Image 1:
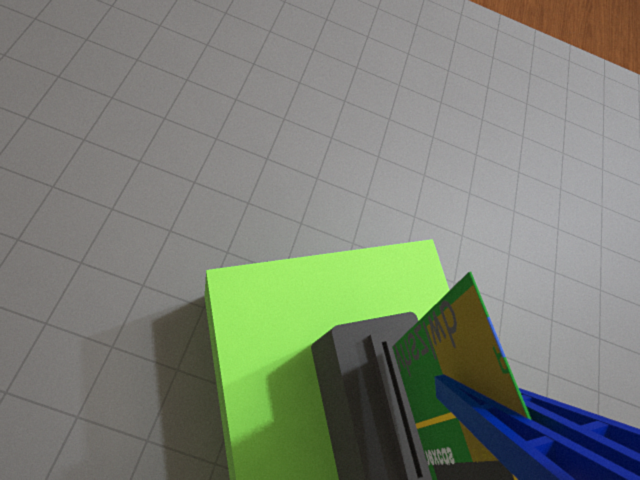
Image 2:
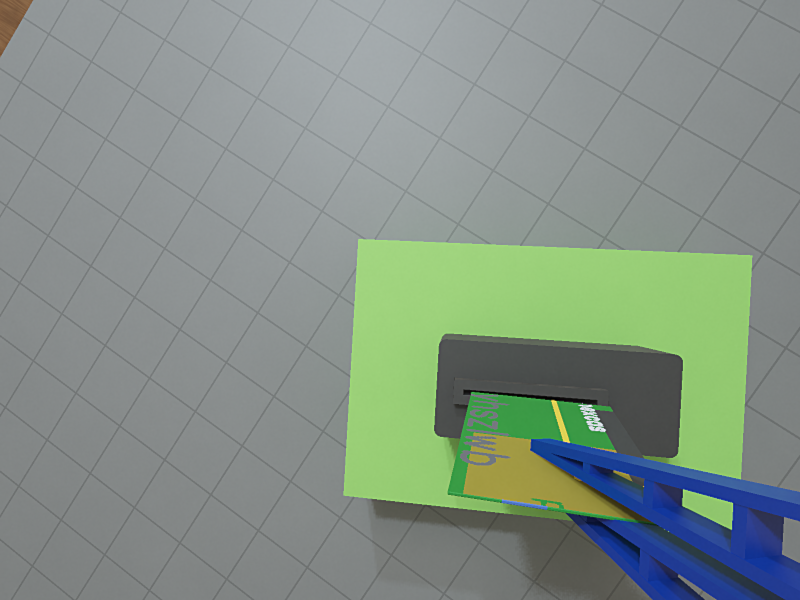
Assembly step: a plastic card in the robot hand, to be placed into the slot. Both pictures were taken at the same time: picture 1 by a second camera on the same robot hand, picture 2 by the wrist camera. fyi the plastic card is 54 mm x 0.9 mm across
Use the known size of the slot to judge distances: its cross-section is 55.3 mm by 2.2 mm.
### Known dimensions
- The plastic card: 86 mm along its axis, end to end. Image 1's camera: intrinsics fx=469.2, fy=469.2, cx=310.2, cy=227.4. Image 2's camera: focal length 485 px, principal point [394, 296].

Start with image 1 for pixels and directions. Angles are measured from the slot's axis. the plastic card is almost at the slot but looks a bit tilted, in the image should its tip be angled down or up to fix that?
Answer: its tip should be angled up.

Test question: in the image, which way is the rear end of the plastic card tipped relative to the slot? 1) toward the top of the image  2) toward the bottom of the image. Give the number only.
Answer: 1

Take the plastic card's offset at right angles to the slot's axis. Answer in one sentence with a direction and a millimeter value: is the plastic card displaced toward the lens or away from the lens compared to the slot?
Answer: It is displaced 1 mm away from the lens.

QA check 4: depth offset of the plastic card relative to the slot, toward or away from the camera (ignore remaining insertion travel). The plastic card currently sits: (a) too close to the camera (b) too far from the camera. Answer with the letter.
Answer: b

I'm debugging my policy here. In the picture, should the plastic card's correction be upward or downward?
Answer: Upward

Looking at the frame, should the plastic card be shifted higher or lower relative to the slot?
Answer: Higher

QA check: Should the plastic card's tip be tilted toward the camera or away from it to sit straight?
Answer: The tip should be tilted 7.1° toward the camera.

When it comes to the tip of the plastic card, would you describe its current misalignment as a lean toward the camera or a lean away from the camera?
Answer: Away
